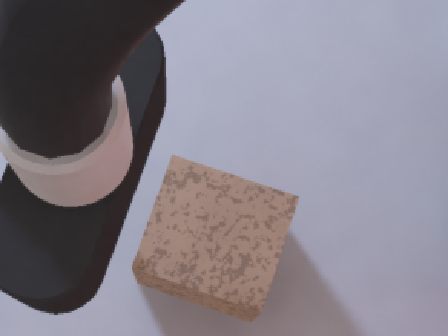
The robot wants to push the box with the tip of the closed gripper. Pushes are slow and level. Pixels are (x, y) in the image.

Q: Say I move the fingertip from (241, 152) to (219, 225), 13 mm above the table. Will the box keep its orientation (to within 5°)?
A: Yes.
